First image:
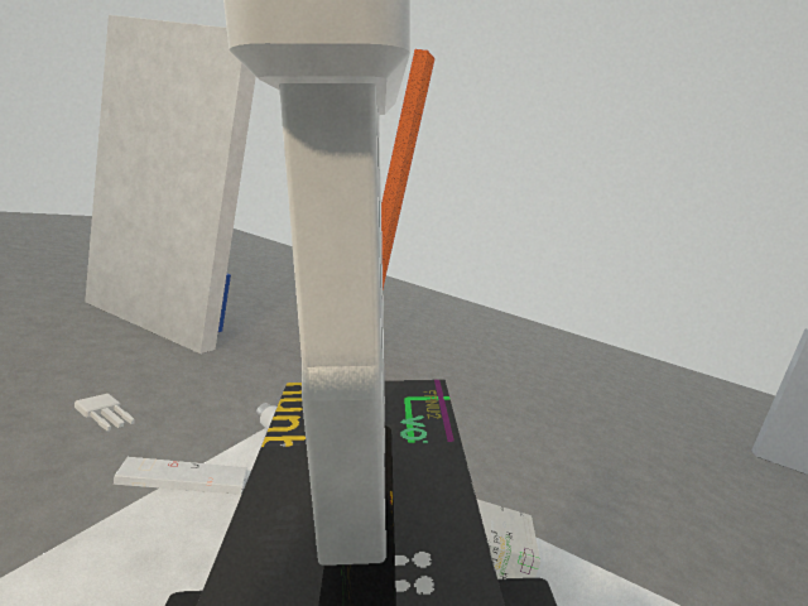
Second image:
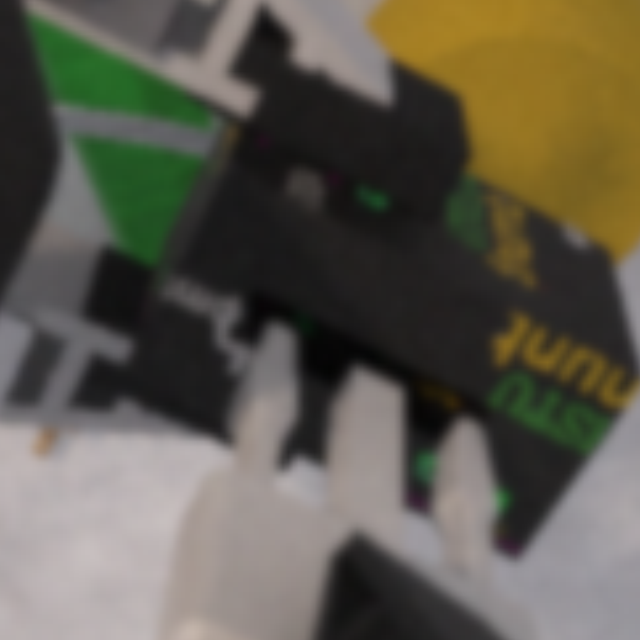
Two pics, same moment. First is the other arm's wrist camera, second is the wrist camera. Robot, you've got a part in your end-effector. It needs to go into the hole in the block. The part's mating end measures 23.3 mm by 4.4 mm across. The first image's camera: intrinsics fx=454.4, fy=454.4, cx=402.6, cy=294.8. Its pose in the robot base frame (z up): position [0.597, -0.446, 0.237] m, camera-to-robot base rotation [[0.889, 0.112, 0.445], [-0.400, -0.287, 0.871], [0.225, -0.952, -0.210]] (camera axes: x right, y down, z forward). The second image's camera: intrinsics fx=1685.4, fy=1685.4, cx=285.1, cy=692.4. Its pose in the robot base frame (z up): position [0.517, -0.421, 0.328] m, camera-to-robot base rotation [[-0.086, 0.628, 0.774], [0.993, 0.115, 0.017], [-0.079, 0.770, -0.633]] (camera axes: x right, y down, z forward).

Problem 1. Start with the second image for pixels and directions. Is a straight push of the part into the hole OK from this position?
Yes. It's lined up and straight, so slide it straight in.
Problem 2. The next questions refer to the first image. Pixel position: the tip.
(359, 458)
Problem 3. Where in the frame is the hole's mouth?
(363, 505)
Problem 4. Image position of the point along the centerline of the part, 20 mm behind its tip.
(350, 228)
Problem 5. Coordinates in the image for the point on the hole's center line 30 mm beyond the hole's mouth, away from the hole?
(350, 151)
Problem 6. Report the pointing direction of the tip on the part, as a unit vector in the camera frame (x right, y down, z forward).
[0.00, 0.95, 0.31]
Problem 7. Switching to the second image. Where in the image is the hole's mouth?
(362, 373)
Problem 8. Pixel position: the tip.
(366, 397)
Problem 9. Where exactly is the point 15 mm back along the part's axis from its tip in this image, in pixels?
(363, 481)
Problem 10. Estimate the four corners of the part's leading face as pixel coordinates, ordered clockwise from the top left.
(270, 322), (483, 429), (458, 468), (247, 364)
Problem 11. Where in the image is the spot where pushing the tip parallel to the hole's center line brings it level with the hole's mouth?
(367, 373)
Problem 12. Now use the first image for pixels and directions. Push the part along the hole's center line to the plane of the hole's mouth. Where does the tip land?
(361, 501)
